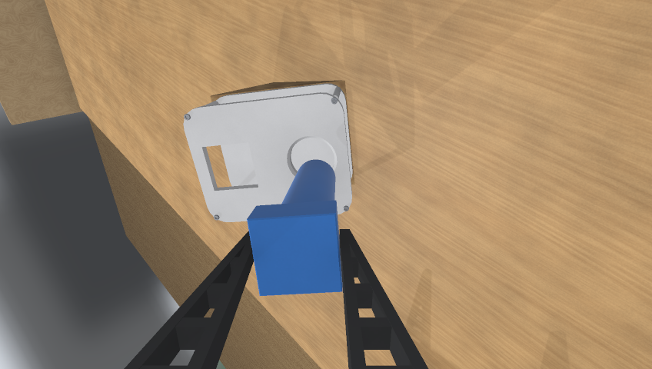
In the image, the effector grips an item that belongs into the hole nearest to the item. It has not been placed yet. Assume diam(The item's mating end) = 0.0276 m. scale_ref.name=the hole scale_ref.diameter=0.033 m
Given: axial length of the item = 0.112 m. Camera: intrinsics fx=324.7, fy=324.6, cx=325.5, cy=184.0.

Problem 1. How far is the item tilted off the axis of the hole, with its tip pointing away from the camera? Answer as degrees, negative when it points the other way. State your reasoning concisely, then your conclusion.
If it were straight, the item would be seen about 24° from end-on
It's seen about 16° from end-on
Its tail end leans 24 - 16 = 8° toward the camera, so its tip points away from the camera
Answer: 8

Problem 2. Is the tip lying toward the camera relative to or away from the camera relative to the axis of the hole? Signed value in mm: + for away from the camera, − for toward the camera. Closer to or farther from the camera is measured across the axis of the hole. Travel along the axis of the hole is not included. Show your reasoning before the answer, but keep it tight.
Tip at (316, 178), hole at (311, 160)
Gap along the axis ≈ 11.6 mm
Pushed straight in, it lands at (317, 172)
Its miss has a component of 9.7 px away from the camera
Scale that way ≈ 1.27 px/mm
Offset = 9.7 / 1.27 = 7.6 mm
Answer: 7.6
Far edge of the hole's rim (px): (305, 180)
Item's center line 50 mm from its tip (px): (310, 202)
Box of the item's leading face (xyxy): [296, 159, 335, 196]
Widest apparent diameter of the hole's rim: 45 px
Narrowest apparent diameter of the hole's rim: 42 px
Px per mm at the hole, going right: 1.4
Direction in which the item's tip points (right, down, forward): [0.04, -0.28, 0.96]
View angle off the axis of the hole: 21 degrees
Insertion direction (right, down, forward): [0.08, -0.41, 0.91]
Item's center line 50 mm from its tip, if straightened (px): (306, 212)
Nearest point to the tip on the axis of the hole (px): (309, 166)
